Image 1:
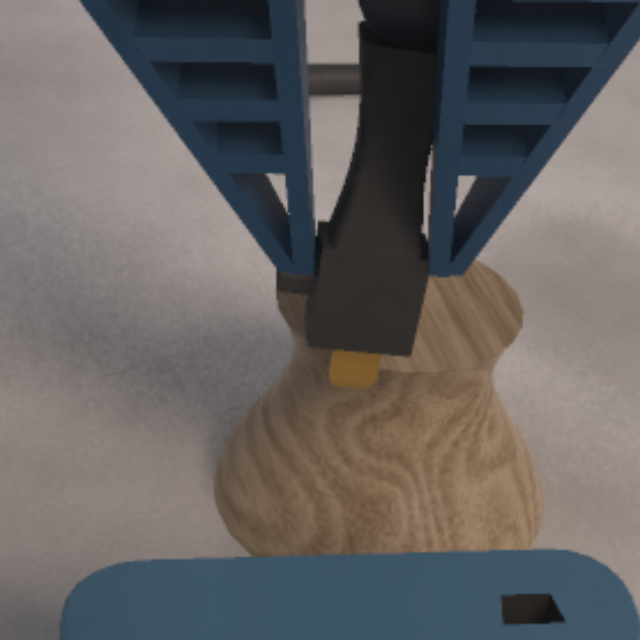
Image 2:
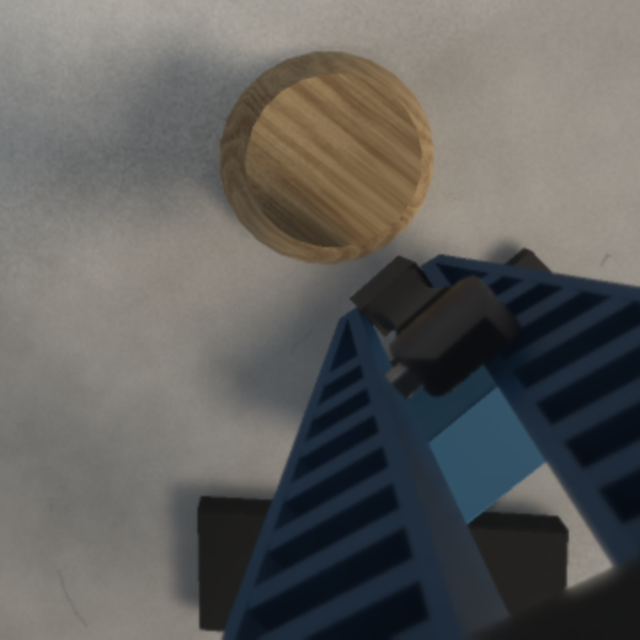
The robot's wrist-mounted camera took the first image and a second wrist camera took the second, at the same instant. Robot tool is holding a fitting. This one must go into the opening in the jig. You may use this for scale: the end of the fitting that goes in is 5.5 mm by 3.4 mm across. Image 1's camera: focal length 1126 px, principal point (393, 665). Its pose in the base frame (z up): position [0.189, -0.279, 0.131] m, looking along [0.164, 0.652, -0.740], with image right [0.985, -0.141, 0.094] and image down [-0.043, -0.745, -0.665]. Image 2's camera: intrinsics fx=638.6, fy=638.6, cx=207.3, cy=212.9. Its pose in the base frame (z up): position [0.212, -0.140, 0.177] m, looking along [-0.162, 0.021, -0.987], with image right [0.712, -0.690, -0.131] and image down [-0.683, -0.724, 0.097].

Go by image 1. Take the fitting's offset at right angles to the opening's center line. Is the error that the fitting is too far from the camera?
Yes
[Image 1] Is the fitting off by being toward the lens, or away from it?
Away from the lens, 33 mm.
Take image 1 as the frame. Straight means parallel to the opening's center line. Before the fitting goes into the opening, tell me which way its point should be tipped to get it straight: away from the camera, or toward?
Away
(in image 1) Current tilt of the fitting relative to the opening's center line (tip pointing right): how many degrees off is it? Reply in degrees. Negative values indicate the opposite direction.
-5
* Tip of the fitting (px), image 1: (349, 381)
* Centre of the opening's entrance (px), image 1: (530, 608)
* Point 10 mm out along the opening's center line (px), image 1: (550, 530)
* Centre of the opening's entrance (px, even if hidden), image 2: (574, 383)
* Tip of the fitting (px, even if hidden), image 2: (378, 284)
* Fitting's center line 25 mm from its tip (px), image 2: (412, 308)
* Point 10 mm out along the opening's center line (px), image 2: (600, 404)
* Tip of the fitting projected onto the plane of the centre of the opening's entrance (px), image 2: (378, 284)
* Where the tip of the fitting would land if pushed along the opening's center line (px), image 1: (348, 383)
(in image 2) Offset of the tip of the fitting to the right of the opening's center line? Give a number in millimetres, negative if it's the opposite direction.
-35
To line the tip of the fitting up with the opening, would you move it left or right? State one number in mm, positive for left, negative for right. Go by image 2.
-35
